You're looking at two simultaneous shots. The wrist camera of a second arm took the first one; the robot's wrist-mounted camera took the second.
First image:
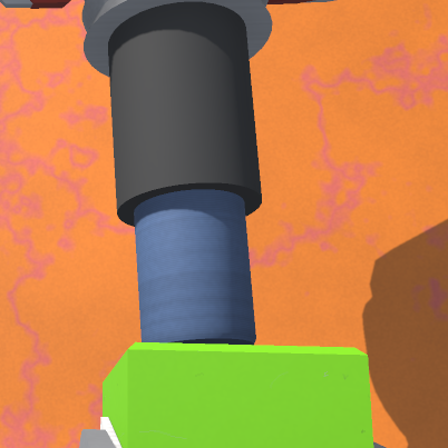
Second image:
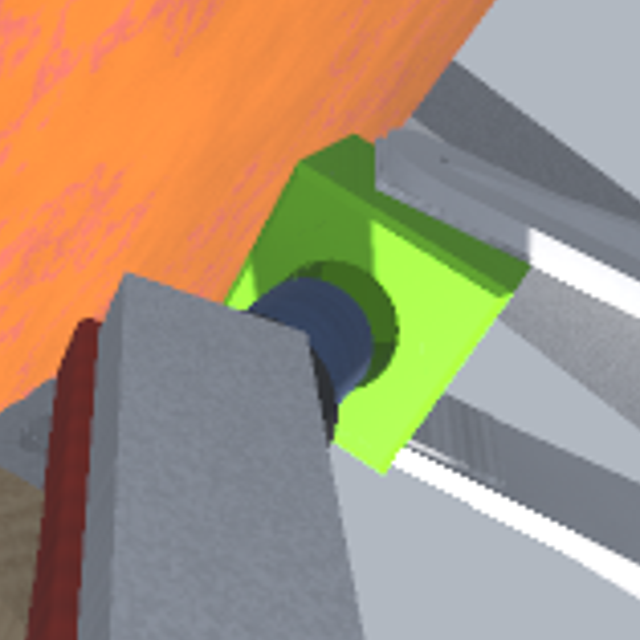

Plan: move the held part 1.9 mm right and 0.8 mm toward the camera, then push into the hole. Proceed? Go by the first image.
Not yet. Tilt the held part's rear end 3° right, pivoting on its tip. Then make that move, and slide it straight in.
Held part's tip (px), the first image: (198, 348)
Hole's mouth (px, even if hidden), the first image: (212, 363)
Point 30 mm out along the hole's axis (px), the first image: (207, 169)
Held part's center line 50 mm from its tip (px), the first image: (176, 40)
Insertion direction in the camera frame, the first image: [-0.02, 0.98, -0.21]
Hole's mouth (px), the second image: (331, 327)
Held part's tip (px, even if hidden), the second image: (312, 337)
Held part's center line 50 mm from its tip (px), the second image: (128, 514)
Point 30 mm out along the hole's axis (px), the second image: (246, 406)
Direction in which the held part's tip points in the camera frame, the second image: [0.48, -0.42, 0.77]
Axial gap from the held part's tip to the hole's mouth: 2.4 mm
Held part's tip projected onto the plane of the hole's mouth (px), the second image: (318, 332)
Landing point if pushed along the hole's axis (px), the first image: (199, 364)

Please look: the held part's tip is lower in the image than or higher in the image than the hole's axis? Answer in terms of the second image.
Lower

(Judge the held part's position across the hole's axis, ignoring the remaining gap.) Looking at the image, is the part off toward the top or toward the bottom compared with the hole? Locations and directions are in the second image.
It's off toward the bottom of the image.
